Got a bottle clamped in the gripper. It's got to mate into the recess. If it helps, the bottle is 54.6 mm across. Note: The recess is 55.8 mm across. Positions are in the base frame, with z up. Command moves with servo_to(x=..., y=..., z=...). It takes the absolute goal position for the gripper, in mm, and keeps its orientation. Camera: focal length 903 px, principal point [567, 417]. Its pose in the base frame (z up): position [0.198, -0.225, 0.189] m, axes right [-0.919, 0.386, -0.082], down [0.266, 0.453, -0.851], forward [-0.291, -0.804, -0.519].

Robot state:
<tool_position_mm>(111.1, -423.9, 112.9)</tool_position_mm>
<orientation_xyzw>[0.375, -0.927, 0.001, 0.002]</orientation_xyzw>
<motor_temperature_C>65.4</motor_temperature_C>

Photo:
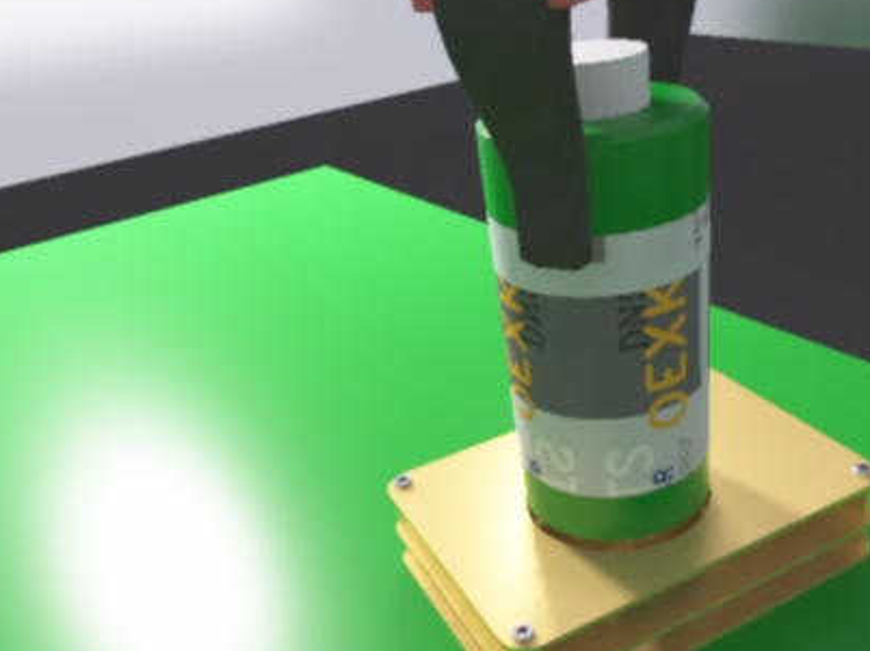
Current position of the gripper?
(111.1, -423.9, 112.9)

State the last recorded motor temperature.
65.4 C
